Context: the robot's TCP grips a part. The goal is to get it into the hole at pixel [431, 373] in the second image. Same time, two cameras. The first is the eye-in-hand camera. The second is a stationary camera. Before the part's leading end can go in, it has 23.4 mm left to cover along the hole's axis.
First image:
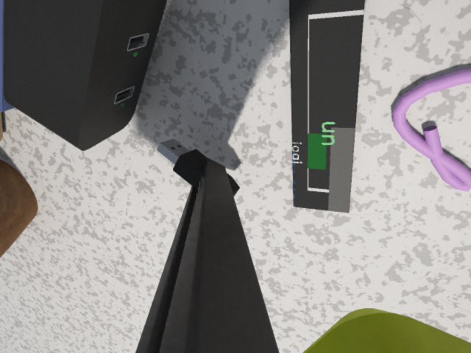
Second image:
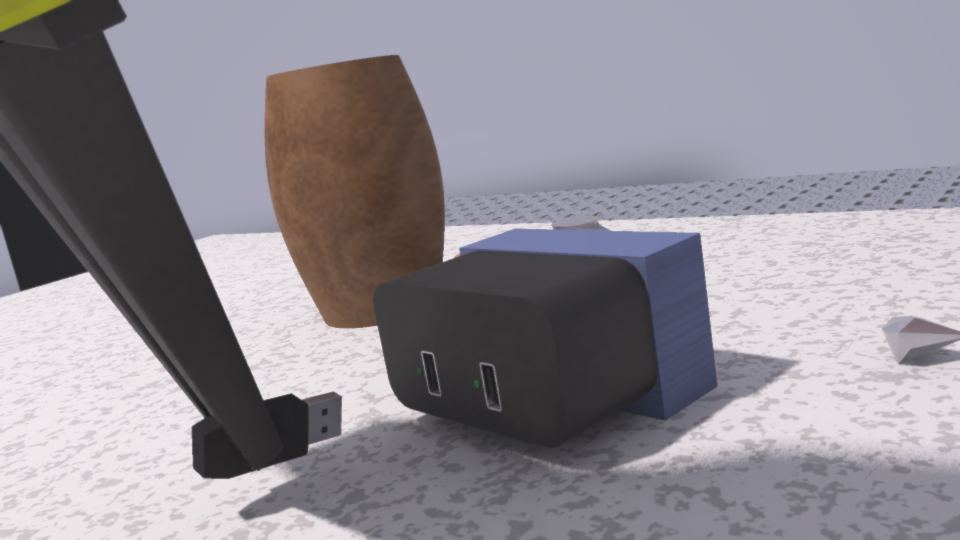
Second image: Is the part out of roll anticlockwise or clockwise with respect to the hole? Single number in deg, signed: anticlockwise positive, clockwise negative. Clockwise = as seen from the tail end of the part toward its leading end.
-10
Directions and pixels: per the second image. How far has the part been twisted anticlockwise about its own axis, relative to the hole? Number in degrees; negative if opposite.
-10
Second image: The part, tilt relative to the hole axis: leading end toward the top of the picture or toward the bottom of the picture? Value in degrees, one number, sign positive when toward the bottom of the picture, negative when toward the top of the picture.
8
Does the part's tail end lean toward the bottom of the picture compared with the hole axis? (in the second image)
No
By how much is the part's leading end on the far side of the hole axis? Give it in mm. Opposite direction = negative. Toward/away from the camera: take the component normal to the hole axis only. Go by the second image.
16.1
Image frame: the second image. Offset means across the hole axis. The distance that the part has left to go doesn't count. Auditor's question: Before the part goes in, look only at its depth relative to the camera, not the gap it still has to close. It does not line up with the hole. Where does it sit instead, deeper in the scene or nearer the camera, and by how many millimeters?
Deeper in the scene, 16.1 mm
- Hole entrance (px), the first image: (124, 94)
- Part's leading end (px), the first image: (165, 144)
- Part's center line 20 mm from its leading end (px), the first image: (197, 169)
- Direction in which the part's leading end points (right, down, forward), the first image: [-0.78, -0.61, 0.16]
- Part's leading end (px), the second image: (337, 413)
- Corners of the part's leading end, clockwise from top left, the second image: (333, 390), (342, 395), (342, 435), (333, 429)
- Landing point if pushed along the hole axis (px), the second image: (402, 383)
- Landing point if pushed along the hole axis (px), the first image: (124, 118)
